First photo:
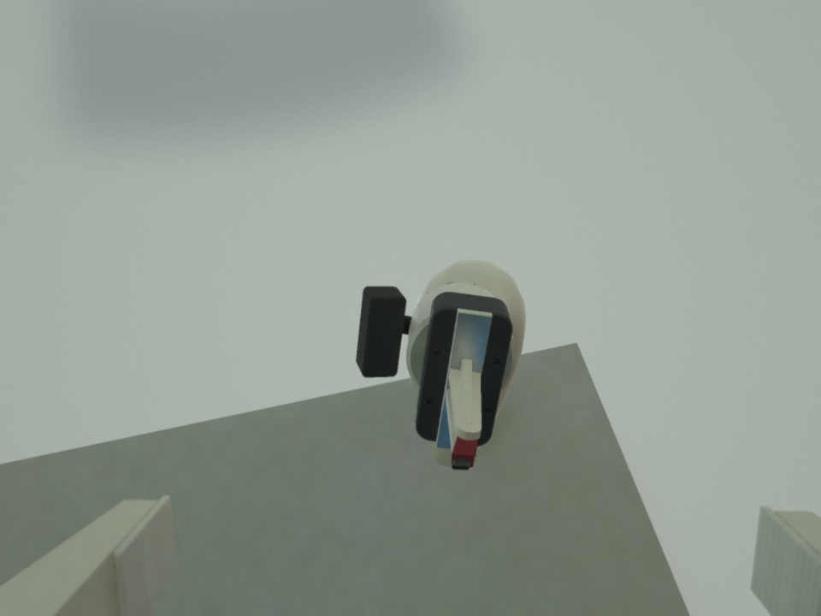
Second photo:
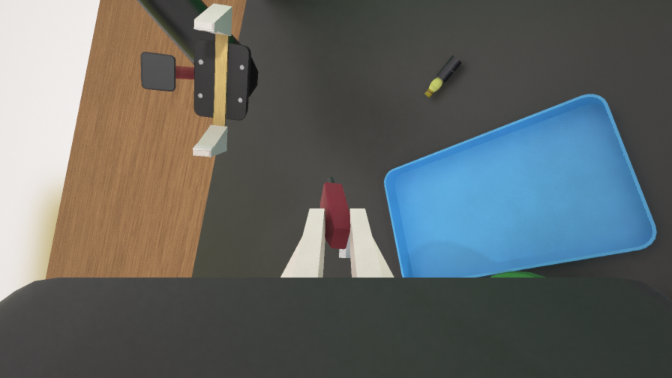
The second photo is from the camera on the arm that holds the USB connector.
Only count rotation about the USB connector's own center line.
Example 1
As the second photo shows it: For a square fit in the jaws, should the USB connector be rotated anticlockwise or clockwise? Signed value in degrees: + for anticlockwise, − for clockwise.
11.0
